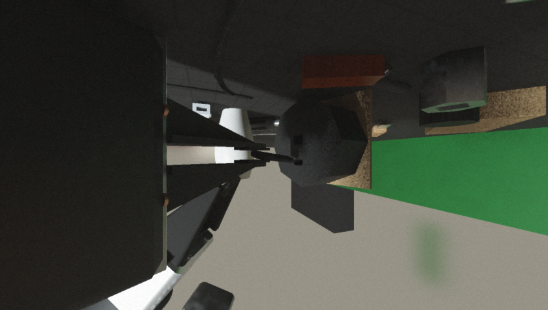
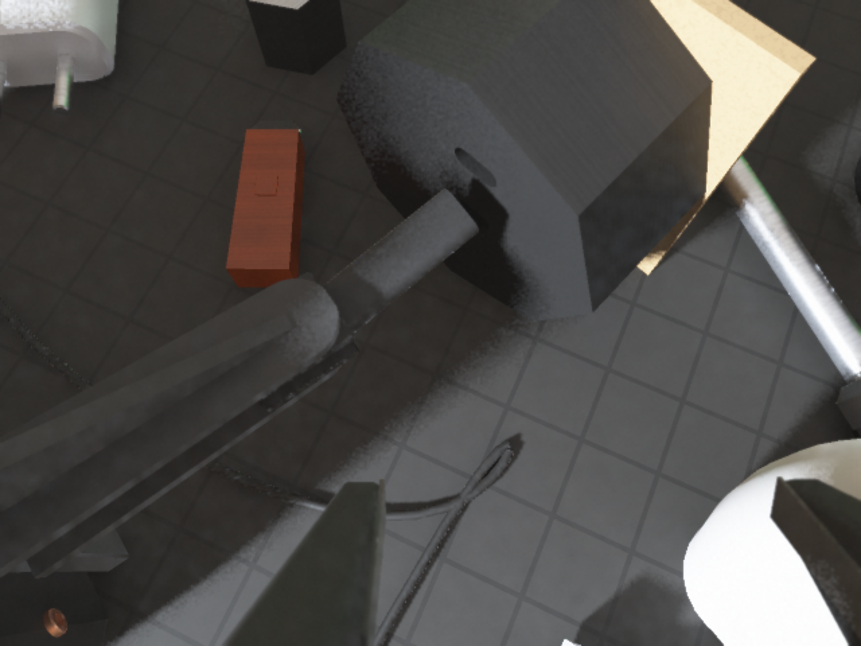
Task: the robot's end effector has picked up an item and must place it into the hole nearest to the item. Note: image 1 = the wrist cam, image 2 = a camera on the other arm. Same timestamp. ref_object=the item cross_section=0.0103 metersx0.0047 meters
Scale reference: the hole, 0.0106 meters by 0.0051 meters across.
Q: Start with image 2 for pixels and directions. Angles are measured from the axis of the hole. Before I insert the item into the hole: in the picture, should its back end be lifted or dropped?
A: Dropped
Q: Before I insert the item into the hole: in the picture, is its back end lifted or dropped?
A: Lifted
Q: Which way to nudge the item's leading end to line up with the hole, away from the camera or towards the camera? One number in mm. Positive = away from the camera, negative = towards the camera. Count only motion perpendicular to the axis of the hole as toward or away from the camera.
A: -1.1
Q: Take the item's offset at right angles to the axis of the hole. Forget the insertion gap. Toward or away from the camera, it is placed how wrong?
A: Too far away from the camera
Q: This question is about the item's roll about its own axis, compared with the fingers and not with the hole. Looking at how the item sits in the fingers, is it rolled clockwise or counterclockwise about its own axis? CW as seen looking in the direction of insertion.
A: Clockwise
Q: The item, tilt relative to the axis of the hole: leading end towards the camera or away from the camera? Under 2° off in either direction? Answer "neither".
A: Towards
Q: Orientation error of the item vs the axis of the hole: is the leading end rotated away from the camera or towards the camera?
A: Towards
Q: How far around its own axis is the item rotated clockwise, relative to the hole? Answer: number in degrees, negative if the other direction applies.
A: 16
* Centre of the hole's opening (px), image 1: [298, 162]
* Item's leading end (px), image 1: [288, 159]
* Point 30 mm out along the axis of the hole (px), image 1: [269, 163]
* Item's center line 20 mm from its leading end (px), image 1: [272, 156]
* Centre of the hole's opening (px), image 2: [475, 167]
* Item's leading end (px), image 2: [461, 210]
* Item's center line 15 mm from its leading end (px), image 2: [398, 260]
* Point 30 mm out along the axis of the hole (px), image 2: [360, 274]
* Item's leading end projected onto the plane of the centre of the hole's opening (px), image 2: [487, 185]
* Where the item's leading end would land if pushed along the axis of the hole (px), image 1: [295, 159]
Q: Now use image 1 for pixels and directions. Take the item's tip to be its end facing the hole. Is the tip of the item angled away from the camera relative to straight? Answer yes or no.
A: yes
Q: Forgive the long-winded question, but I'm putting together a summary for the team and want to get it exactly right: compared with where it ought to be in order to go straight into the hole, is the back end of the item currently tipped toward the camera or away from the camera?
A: Toward
